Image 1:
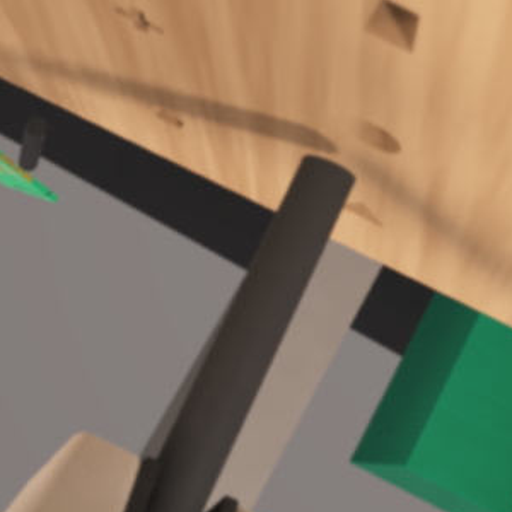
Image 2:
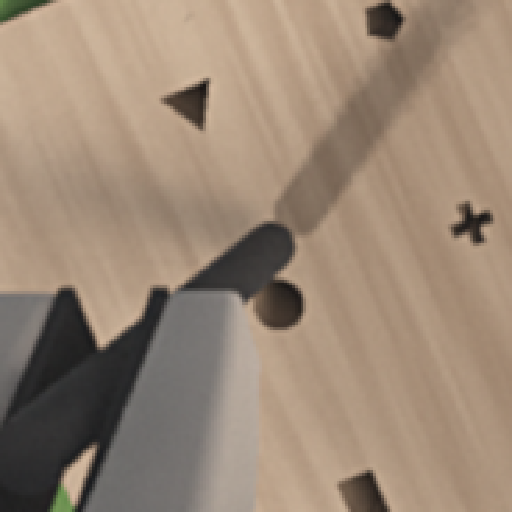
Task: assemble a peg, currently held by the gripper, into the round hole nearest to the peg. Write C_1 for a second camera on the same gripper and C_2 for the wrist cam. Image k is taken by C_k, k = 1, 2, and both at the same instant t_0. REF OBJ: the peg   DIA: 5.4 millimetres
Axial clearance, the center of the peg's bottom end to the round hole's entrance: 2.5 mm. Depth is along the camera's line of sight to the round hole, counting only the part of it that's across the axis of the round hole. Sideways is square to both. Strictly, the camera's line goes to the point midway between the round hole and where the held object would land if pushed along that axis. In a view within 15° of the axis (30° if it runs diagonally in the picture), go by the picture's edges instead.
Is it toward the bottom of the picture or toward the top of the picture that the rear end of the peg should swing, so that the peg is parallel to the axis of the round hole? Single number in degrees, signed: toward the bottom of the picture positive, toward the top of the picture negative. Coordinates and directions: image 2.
-0.9
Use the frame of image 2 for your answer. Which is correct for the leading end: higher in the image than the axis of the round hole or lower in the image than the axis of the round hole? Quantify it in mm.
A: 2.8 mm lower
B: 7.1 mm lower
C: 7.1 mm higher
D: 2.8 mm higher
C
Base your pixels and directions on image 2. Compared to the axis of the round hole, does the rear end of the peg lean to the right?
no
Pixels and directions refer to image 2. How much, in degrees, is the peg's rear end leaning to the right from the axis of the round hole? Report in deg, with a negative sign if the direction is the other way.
-4.3
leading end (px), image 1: (329, 168)
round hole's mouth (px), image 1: (372, 135)
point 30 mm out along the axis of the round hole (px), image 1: (196, 445)
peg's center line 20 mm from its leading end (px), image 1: (235, 368)
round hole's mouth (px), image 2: (279, 304)
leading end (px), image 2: (271, 246)
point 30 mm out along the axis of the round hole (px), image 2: (185, 418)
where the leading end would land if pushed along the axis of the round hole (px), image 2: (277, 239)
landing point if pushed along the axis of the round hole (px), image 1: (342, 146)
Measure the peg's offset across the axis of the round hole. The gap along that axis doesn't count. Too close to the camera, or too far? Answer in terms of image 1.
Too far.
